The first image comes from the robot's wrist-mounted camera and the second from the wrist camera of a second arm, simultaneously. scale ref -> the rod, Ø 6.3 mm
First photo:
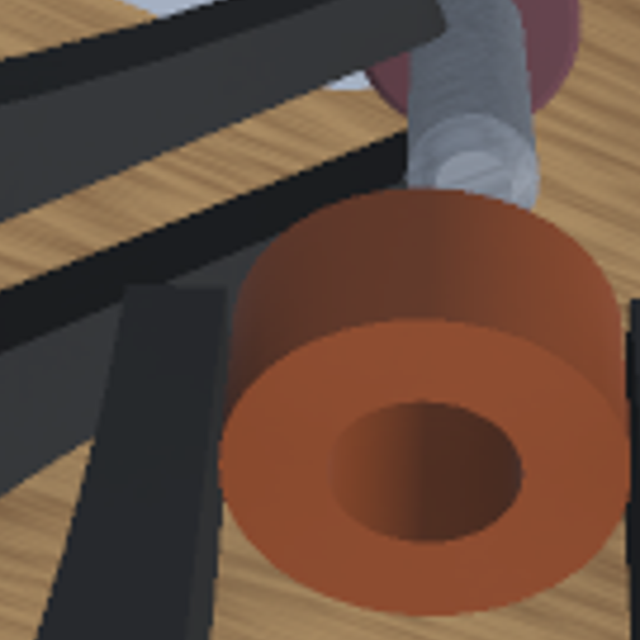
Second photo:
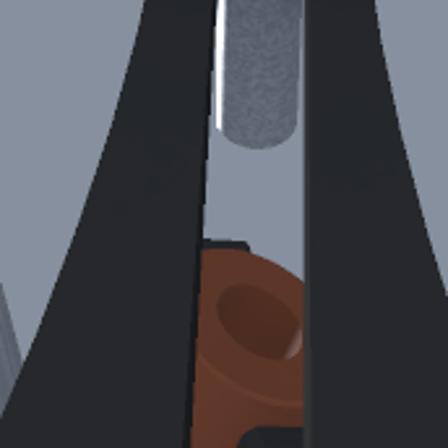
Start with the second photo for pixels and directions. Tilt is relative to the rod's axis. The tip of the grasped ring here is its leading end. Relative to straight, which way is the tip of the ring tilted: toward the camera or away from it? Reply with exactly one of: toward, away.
away
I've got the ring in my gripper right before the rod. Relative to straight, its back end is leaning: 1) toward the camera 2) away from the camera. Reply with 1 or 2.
1
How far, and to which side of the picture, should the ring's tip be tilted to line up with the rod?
21° to the left
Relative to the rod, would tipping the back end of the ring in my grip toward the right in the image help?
Yes
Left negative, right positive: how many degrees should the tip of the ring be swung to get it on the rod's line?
-21°
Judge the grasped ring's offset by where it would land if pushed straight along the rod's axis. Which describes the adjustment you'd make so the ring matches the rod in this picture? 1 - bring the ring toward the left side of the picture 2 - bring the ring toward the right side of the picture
1
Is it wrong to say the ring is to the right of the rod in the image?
No
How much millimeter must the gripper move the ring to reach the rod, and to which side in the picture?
0.7 mm to the left
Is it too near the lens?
Yes
